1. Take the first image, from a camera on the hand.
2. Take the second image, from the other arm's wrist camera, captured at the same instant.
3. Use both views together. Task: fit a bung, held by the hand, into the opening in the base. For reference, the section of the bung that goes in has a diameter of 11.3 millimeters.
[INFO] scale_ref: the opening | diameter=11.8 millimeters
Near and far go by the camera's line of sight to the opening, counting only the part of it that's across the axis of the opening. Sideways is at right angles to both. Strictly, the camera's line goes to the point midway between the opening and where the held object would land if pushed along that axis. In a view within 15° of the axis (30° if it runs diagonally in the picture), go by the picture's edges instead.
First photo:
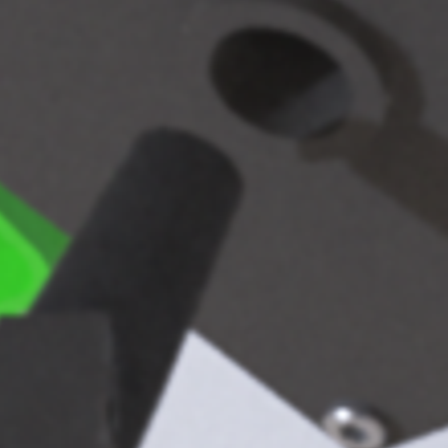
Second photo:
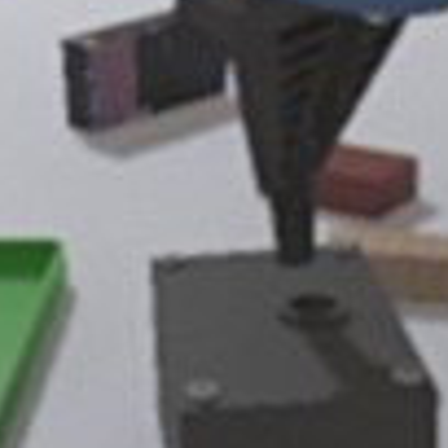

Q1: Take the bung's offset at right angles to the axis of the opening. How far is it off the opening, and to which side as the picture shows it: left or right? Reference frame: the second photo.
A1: 3.8 mm to the left
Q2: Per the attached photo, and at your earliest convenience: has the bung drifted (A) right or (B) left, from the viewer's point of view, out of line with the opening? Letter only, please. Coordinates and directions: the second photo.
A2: B
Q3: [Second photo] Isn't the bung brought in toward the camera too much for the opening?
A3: No
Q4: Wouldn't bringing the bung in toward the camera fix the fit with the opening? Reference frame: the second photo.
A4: Yes
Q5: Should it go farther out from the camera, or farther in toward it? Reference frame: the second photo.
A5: Farther in toward the camera, 2.3 mm.
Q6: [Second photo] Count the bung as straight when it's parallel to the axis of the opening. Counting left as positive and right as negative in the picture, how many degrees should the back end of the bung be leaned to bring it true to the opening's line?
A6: -4°
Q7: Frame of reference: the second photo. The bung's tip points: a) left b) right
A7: b
